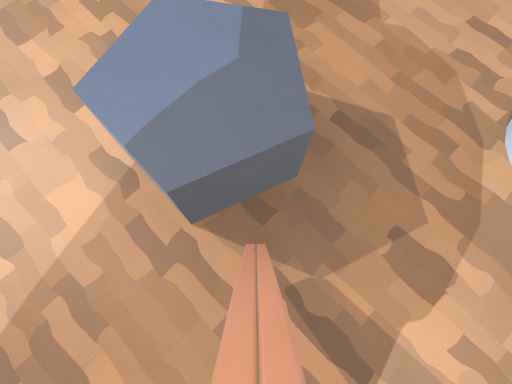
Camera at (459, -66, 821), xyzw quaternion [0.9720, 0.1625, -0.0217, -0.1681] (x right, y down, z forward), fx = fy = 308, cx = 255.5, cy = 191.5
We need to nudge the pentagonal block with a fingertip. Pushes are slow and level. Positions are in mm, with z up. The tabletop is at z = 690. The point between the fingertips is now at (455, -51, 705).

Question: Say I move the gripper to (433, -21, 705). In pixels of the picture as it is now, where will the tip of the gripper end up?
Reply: (228, 168)

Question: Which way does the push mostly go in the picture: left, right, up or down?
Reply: up

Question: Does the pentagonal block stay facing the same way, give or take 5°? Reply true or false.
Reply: true
